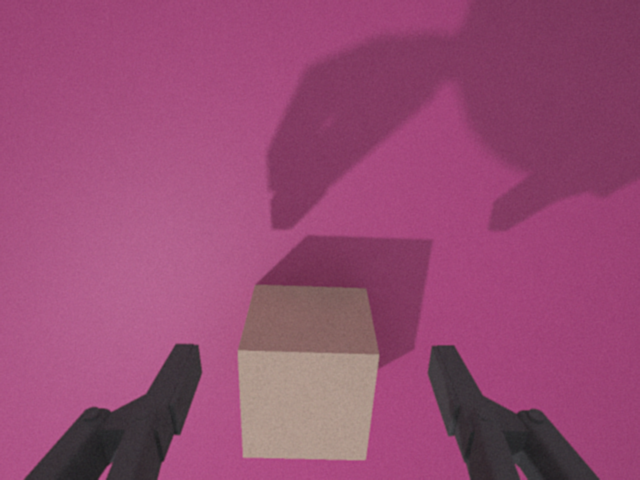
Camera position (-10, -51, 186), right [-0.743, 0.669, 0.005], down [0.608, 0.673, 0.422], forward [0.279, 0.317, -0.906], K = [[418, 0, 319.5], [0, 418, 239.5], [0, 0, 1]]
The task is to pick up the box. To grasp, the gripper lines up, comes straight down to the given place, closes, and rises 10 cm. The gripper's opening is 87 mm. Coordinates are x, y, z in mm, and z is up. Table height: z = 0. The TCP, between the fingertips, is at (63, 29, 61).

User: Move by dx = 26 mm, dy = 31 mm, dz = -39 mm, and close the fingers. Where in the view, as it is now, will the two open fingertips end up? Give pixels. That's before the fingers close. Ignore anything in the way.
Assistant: (233, 368) and (404, 369)

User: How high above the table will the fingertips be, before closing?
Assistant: 22 mm

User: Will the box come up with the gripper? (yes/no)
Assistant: yes
